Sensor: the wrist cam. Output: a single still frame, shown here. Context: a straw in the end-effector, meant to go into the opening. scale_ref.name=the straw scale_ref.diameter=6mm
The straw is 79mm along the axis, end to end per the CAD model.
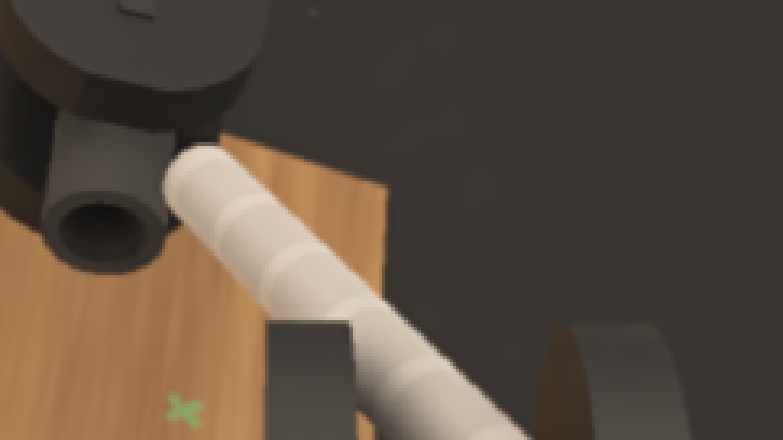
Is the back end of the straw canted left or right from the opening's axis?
right
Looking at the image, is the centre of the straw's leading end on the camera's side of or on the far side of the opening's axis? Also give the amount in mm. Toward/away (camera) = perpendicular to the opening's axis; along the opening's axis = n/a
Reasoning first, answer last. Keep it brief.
Tip at (199, 181), opening at (103, 233)
Gap along the axis ≈ 1.9 mm
Pushed straight in, it lands at (201, 163)
Its miss has a component of 79.5 px towards the camera
Scale that way ≈ 8.78 px/mm
Offset = 79.5 / 8.78 = 9.1 mm
Answer: 9.1 mm to the camera's side
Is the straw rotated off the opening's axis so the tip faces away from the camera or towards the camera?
away
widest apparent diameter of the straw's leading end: 79 px
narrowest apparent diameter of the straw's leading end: 64 px
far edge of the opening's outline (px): (101, 263)
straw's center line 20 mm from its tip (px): (320, 303)
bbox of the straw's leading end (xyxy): [163, 145, 235, 216]
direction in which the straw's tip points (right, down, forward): [-0.41, -0.40, 0.82]
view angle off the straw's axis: 35 deg
